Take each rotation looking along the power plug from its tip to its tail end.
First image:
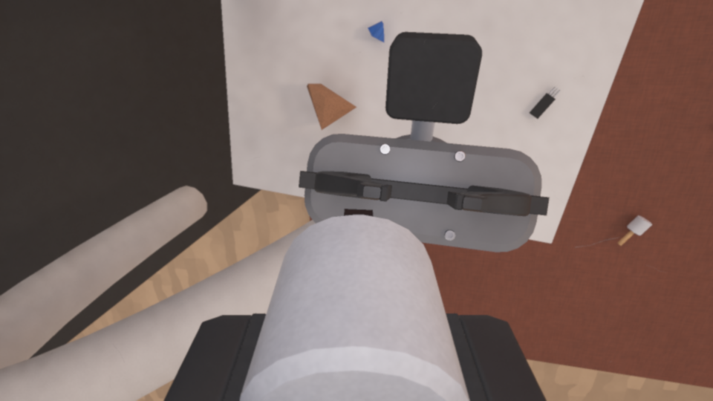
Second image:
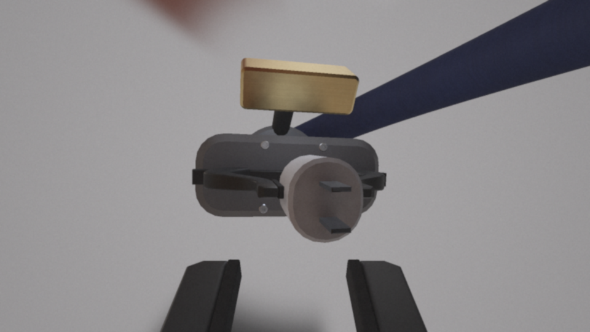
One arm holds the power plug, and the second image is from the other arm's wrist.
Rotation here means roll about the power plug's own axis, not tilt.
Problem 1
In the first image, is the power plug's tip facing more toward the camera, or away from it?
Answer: away
